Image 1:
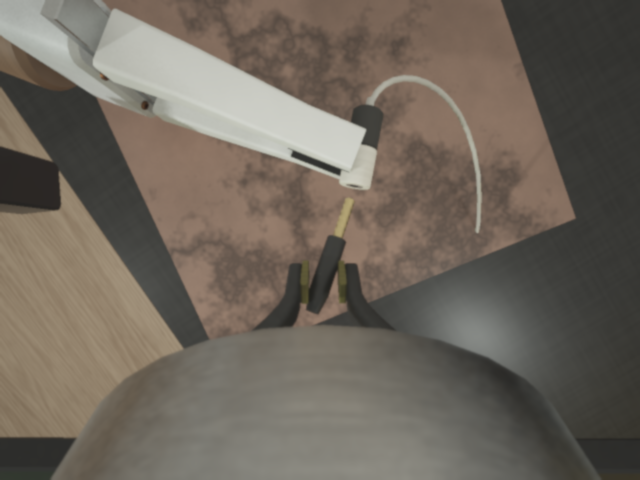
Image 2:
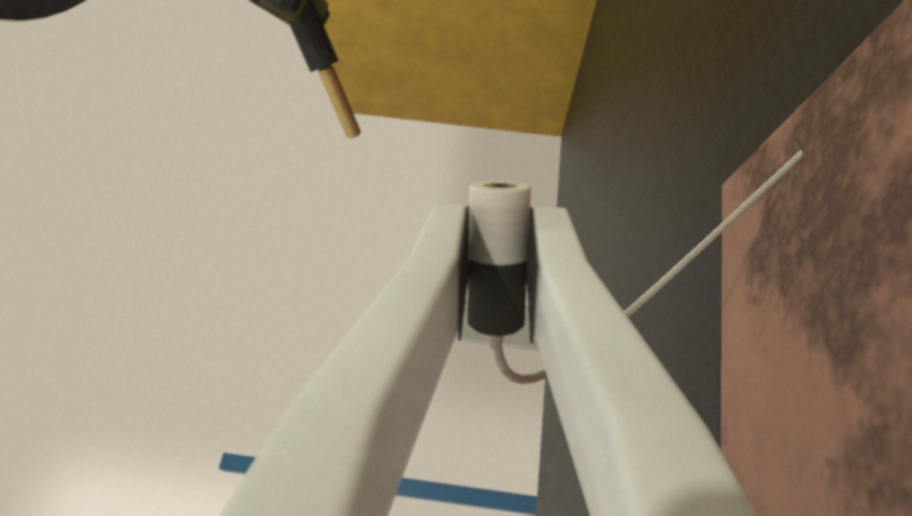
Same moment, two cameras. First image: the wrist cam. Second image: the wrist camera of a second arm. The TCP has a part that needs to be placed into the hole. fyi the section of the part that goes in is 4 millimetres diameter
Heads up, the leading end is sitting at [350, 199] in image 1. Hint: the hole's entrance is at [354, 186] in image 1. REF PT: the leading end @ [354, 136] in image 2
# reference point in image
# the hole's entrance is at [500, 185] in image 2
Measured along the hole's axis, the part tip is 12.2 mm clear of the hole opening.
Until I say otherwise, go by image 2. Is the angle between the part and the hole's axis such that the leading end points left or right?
right
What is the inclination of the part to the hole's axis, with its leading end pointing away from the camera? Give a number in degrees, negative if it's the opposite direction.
7
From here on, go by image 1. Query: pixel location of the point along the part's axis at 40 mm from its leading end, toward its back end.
[318, 294]
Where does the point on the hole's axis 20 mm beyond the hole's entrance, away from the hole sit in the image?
[347, 224]
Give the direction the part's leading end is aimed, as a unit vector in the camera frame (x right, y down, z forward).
[0.32, -0.88, 0.34]
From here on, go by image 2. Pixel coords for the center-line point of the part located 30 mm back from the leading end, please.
[302, 16]
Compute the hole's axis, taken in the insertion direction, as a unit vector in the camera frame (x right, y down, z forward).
[-0.01, 0.96, 0.28]
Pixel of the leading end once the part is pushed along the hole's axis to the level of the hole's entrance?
[356, 184]
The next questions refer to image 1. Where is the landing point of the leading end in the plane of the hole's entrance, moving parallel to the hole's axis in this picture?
[356, 169]
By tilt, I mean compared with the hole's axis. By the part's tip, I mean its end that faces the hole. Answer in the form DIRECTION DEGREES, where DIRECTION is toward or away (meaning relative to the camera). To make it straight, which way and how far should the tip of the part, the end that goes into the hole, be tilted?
toward 21
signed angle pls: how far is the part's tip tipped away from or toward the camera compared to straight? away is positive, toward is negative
+21°
